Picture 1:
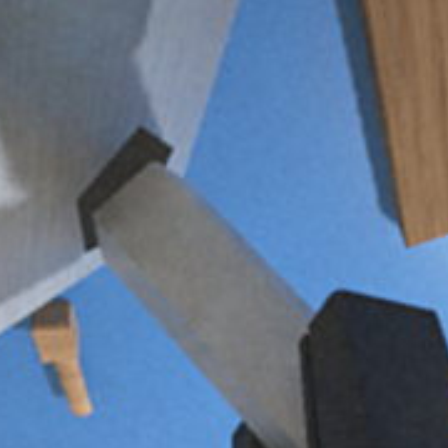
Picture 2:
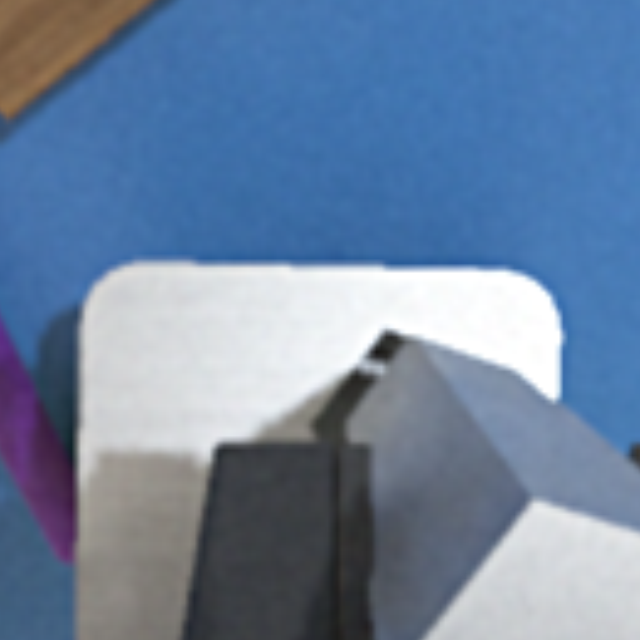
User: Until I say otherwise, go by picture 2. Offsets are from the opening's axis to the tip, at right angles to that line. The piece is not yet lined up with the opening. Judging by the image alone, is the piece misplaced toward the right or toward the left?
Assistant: Toward the right
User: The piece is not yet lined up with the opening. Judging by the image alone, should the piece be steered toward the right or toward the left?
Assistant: Toward the left
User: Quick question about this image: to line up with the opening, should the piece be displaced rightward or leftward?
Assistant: It should be displaced leftward.
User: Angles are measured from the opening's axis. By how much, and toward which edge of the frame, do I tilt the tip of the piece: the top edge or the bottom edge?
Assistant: 12° toward the bottom edge
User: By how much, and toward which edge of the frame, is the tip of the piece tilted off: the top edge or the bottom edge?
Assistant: 12° toward the top edge
